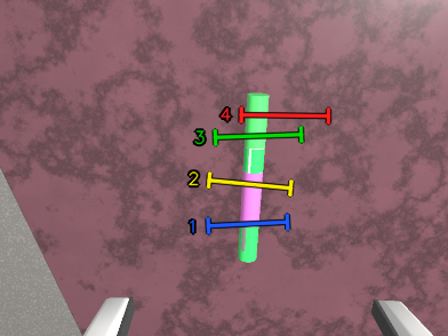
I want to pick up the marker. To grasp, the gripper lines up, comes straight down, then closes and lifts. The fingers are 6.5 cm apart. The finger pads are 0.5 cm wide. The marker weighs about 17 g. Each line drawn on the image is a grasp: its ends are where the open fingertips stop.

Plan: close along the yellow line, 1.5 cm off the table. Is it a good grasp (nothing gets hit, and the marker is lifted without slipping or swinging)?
No
